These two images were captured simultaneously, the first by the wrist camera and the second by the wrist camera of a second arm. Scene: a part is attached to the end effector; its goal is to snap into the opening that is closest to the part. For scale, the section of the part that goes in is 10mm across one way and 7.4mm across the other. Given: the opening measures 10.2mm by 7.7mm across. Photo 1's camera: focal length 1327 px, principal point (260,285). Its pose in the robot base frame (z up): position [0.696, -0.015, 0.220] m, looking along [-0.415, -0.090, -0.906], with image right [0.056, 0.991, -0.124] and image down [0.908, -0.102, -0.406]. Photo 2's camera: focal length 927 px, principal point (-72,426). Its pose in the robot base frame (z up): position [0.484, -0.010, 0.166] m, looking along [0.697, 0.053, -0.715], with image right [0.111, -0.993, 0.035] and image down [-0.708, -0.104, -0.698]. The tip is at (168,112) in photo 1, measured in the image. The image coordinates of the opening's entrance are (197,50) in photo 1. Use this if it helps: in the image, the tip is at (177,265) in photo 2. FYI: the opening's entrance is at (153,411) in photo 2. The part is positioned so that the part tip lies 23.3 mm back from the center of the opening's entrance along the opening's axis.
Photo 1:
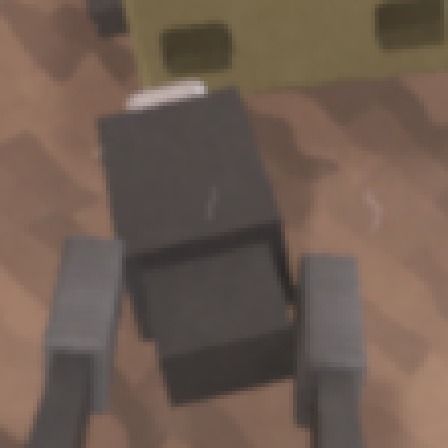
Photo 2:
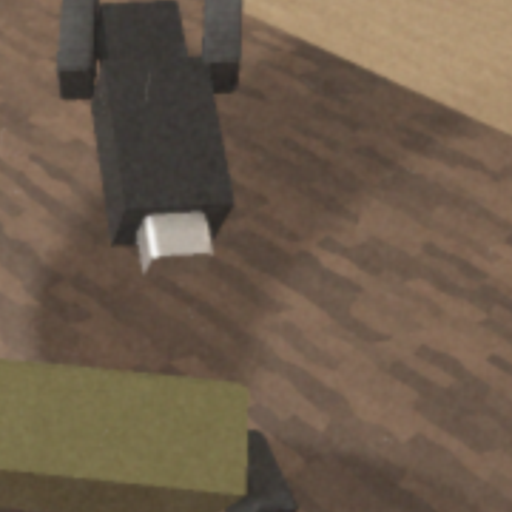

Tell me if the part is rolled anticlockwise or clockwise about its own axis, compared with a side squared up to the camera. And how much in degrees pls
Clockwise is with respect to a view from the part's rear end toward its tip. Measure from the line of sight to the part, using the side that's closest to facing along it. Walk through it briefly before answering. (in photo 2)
Across its tip, its midline runs from (148,267) to (207,263)
Square to the camera, that would run from (147,271) to (208,259)
So it's rolled about 19° anticlockwise
Answer: anticlockwise, 19 degrees

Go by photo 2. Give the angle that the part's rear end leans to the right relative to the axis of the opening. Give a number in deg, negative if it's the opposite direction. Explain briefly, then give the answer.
Tip at (177,265)
30 mm back along its center line: (150,105)
If it were straight, that would be at (185,101)
The difference has a component of 34.9 px to the left
At about 6.17 px/mm, that's 34.9 / 6.17 = 5.7 mm
Its rear end leans asin(5.7 / 30) = 11° that way, so its tip points to the right
Answer: -11

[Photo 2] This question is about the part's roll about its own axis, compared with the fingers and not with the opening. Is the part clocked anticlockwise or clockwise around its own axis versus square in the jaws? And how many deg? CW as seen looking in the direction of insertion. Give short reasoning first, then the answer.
Across its tip, its midline runs from (148,267) to (207,263)
Square in the fingers, that would run from (147,270) to (208,260)
So it's rolled about 14° anticlockwise
Answer: anticlockwise, 14 degrees

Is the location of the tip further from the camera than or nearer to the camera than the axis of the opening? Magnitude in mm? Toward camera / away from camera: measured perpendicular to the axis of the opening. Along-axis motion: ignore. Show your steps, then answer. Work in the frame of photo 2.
Photo 2: tip at (177,265), opening at (153,411)
Photo 1: tip at (168,112), opening at (197,50)
Let g be the gap along the axis, d the offset away from photo 2's camera, and s the offset to the right in photo 2
s ≈ 2.5 mm
In photo 2 it looks 23.2 mm out along the axis: 0.95 g - 0.3 d = 23.2
In photo 1 it looks 8.0 mm out along the axis: 0.45 g + 0.89 d + 0.05 s = 8.0
Solving: g = 23.5 mm, d = -3.0 mm
Answer: nearer, 3.0 mm

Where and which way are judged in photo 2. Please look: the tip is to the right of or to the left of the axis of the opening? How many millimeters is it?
right, 2.5 mm

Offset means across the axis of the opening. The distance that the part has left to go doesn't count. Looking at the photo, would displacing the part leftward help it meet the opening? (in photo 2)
Yes

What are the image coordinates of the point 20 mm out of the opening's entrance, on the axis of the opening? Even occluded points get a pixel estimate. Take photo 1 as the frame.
(189,121)

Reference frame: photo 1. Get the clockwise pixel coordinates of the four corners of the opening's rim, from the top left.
(156,29), (229,20), (237,70), (166,78)

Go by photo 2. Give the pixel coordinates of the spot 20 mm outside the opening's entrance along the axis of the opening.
(160,292)

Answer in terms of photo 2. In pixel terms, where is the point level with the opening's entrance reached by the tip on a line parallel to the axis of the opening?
(171,406)

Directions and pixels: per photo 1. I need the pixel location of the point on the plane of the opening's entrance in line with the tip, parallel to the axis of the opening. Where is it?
(179,28)

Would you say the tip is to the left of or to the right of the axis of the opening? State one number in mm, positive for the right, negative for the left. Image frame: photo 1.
-2.8

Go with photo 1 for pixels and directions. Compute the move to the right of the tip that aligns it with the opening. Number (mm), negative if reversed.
2.8
